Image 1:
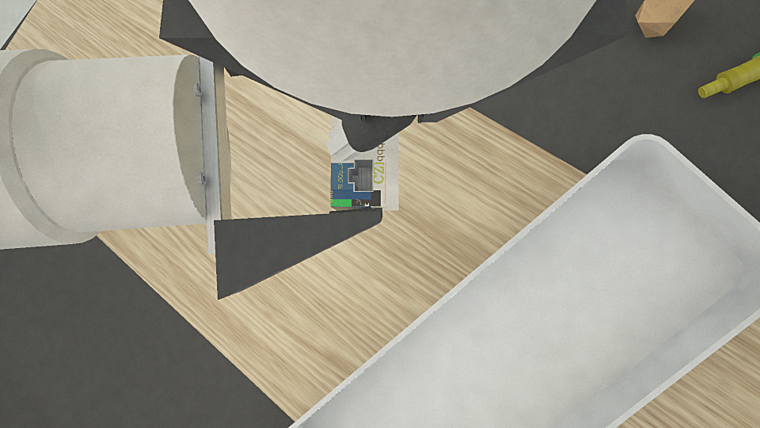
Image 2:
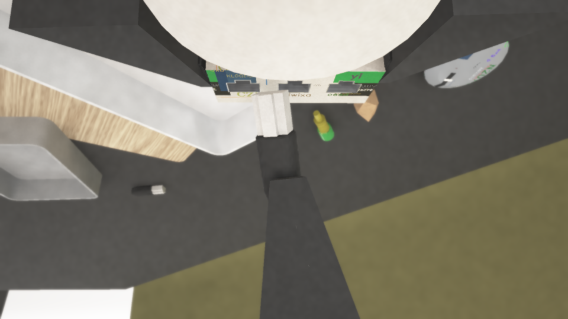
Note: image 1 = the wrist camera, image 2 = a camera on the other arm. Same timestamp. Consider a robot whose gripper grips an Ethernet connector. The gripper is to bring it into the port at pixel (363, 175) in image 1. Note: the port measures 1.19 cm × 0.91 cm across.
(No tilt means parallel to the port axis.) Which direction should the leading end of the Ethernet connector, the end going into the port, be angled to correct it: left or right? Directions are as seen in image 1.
right

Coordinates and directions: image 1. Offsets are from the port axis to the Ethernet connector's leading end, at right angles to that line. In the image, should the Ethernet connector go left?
No

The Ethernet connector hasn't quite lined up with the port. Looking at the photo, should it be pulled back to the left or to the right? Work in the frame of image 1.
It should be pulled back to the right.

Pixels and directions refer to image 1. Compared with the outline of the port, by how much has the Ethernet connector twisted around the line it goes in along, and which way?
Anticlockwise, 23°.

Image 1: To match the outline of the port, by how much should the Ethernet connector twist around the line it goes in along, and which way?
Clockwise, 23°.

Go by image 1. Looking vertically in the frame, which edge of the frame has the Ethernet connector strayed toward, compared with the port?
The top edge

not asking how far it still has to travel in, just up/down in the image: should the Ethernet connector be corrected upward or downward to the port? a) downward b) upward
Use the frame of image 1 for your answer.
a

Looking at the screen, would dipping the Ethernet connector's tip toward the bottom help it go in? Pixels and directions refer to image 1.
No
